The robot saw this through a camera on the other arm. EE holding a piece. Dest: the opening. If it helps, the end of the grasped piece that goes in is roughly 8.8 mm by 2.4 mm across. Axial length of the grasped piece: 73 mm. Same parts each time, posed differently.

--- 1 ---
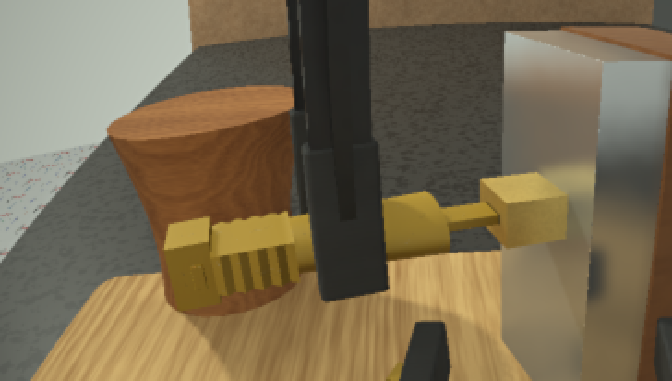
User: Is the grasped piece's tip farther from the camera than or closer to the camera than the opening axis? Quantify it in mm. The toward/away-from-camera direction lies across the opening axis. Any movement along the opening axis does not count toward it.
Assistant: 0.0 mm

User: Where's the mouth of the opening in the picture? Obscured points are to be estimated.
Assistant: [492, 212]

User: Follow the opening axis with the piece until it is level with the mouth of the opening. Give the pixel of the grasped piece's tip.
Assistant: [492, 212]

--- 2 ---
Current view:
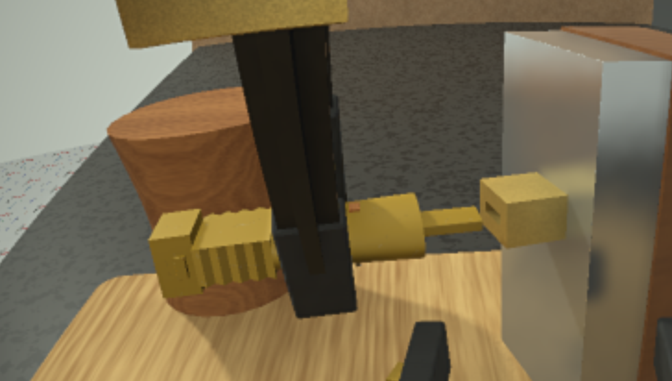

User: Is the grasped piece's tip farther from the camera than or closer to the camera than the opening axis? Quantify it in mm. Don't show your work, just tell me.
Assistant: Closer, 2.0 mm

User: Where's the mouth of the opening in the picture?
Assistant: [492, 212]

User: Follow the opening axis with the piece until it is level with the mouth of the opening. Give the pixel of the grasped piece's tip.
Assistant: [495, 215]

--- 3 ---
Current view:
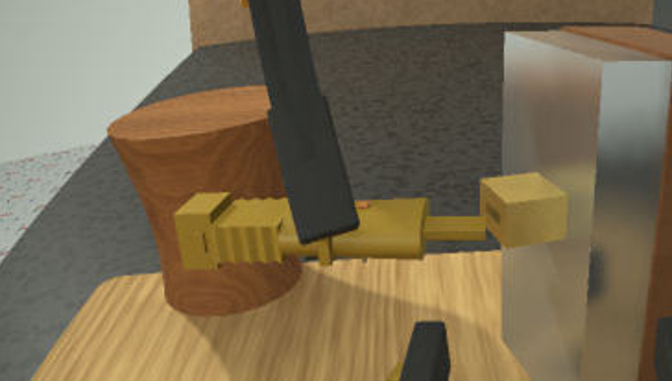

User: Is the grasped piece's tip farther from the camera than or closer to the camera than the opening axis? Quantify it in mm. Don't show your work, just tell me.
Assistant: Closer, 1.3 mm

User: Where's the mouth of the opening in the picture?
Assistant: [492, 212]

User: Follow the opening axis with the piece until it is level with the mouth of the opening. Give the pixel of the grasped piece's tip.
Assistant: [496, 226]

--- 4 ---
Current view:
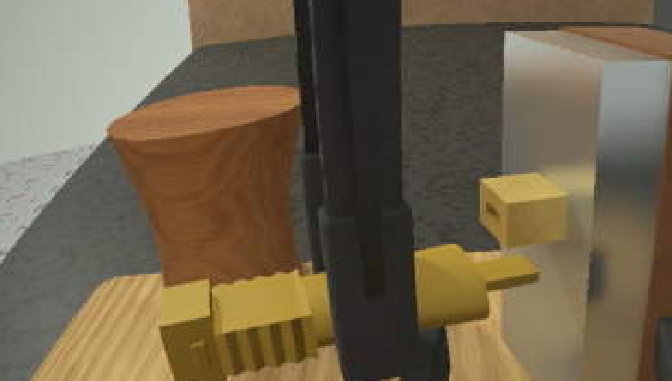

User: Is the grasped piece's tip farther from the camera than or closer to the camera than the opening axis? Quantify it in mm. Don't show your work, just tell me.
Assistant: Closer, 18.2 mm

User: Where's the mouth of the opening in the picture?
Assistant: [492, 212]

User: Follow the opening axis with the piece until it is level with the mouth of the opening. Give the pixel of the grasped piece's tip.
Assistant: [531, 267]

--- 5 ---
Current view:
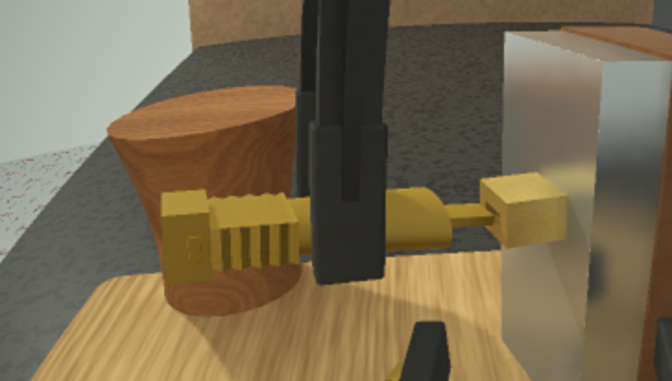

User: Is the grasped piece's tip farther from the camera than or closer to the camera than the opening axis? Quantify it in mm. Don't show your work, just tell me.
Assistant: Farther, 2.2 mm

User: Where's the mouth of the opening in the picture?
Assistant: [492, 212]

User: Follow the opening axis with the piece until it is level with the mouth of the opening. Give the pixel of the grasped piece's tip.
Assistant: [489, 213]

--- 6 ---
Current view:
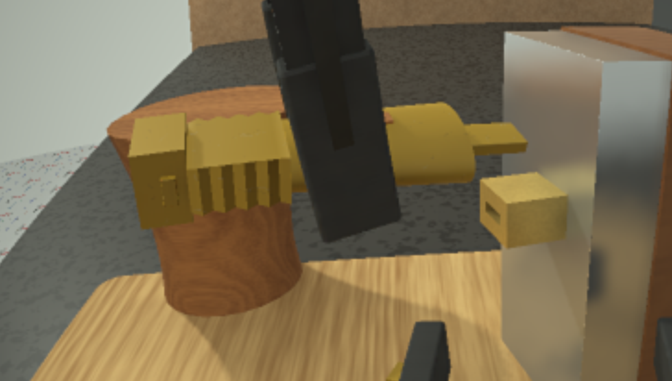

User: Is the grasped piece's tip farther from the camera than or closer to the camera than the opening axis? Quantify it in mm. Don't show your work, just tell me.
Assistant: Closer, 21.6 mm

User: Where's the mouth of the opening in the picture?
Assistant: [492, 212]

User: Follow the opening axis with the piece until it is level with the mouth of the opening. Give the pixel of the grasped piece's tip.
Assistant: [519, 137]

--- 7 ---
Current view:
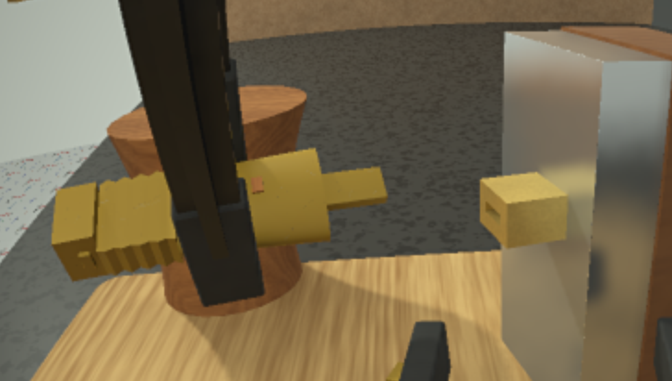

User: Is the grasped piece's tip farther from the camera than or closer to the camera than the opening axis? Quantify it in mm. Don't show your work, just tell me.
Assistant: Farther, 1.4 mm

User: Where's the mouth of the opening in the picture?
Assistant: [492, 212]

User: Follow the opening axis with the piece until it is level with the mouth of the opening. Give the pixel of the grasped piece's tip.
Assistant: [485, 171]
